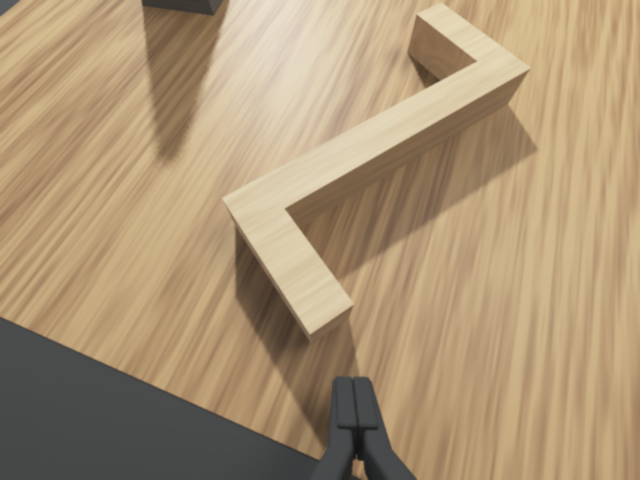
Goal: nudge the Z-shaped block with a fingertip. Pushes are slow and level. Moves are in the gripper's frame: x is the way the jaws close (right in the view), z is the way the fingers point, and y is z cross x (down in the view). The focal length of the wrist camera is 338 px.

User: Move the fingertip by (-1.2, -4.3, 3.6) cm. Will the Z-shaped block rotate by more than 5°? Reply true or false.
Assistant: true

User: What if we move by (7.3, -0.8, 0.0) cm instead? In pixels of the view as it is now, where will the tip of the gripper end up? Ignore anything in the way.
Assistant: (576, 374)
